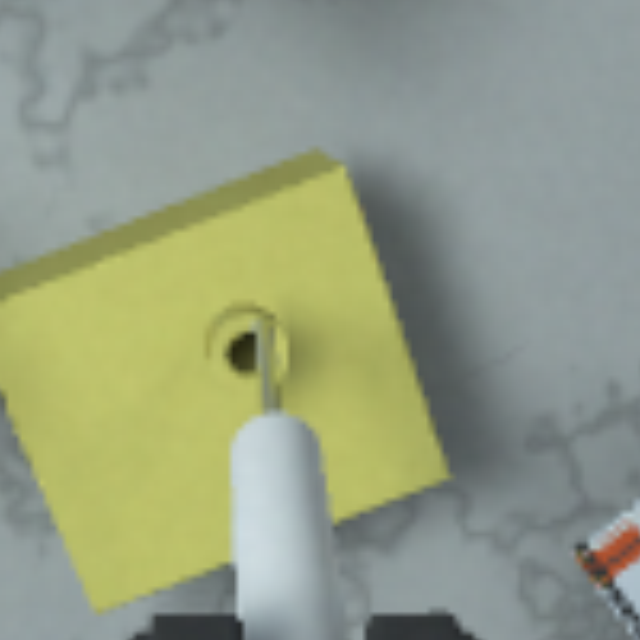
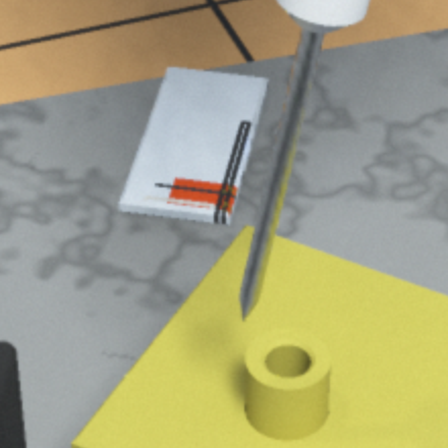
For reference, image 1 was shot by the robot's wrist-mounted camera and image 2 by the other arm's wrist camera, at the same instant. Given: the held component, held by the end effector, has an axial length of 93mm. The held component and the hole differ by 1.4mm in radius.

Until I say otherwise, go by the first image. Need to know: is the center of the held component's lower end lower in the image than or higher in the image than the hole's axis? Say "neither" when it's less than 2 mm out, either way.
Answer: higher
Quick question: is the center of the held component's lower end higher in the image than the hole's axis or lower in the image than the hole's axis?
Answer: higher
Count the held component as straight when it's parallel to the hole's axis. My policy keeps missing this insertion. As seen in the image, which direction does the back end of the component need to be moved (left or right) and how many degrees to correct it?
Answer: Right, 4 degrees
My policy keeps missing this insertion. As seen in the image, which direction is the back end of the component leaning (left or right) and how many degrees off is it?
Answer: Left, 4 degrees
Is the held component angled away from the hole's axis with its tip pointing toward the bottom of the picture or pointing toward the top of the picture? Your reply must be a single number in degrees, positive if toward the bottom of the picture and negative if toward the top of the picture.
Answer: -10
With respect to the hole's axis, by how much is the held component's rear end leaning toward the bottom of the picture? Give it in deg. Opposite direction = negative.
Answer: 10
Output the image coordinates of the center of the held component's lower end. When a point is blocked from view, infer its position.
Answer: (262, 316)
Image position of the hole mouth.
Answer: (249, 354)
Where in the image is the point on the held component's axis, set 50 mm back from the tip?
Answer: (282, 525)
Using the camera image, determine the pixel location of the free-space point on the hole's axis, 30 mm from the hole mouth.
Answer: (280, 413)
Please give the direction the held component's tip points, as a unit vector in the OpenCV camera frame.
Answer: [-0.03, -0.50, 0.86]
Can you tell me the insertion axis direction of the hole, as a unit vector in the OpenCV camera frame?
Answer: [-0.10, -0.34, 0.93]
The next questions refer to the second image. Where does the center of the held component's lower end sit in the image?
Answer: (243, 320)
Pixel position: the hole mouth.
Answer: (288, 358)
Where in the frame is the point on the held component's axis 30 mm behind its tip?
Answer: (305, 61)
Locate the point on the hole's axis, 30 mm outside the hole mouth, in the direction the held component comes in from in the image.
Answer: (295, 126)
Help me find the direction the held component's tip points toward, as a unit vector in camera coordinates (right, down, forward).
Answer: [-0.22, 0.73, 0.65]
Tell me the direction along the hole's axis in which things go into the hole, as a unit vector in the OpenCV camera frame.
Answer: [-0.05, 0.70, 0.72]
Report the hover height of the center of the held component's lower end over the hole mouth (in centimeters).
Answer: 0.9 cm
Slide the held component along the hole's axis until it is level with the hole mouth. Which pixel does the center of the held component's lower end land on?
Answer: (243, 382)
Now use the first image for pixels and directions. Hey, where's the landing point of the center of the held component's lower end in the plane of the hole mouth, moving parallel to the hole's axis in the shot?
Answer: (254, 302)
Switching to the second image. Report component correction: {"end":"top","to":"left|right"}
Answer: {"end":"top","to":"left"}
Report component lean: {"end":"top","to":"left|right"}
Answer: {"end":"top","to":"right"}
